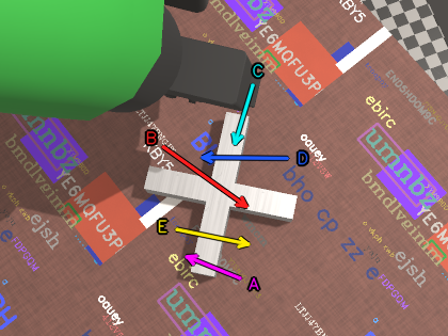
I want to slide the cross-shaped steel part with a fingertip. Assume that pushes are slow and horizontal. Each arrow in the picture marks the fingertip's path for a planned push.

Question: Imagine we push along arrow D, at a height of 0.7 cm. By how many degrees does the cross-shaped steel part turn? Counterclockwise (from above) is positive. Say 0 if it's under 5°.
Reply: 33
